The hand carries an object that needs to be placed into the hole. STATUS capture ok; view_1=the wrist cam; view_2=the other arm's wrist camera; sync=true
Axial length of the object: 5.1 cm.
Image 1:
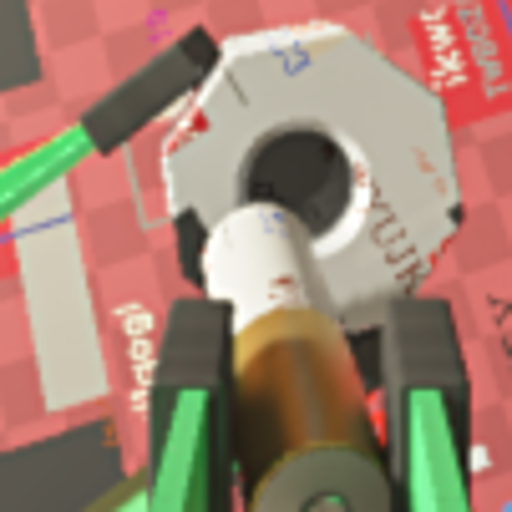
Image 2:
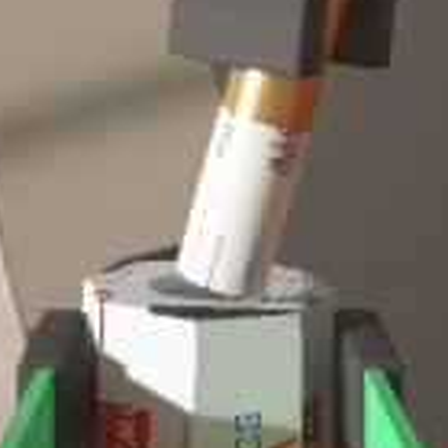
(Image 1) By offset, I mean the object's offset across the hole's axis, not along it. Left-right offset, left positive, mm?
6.0 mm
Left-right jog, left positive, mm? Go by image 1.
-6.0 mm
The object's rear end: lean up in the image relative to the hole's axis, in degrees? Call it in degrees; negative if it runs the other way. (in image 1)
-15
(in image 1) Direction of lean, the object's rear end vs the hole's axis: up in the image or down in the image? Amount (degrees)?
15° down
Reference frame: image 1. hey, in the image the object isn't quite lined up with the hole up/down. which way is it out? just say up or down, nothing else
down
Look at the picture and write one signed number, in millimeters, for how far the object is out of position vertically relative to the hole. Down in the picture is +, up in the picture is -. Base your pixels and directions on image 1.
+7.9 mm
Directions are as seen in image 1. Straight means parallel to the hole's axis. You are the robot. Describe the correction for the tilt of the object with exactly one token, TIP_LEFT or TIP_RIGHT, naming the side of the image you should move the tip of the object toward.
TIP_RIGHT
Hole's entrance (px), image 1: (303, 188)
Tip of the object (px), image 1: (259, 255)
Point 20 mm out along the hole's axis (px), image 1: (315, 215)
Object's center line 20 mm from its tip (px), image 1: (280, 338)
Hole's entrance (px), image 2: (203, 285)
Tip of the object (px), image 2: (220, 279)
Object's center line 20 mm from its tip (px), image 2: (255, 153)
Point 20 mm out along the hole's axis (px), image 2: (205, 162)
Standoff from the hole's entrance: 3.1 mm
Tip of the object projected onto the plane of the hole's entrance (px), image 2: (220, 299)
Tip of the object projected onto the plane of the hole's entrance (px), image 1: (258, 250)
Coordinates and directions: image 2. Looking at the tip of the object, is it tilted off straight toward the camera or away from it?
Away
